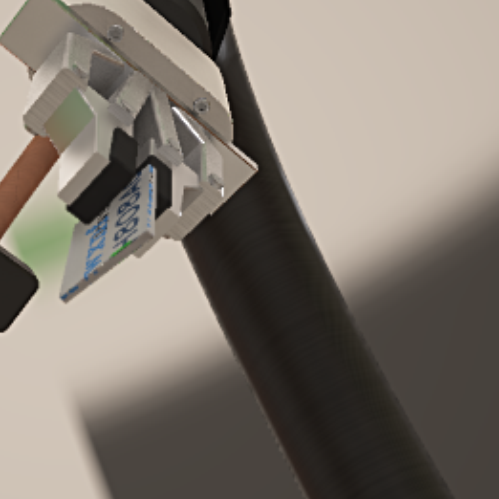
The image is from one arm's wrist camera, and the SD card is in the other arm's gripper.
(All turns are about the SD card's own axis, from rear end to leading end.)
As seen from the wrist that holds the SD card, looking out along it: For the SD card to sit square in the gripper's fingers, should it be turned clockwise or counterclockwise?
clockwise

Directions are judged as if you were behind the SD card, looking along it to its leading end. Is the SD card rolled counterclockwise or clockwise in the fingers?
counterclockwise

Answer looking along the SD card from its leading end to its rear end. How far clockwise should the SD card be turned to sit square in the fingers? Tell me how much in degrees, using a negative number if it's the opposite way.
-7.2

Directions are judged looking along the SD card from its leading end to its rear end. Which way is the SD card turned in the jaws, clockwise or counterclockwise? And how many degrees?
clockwise, 7.2°
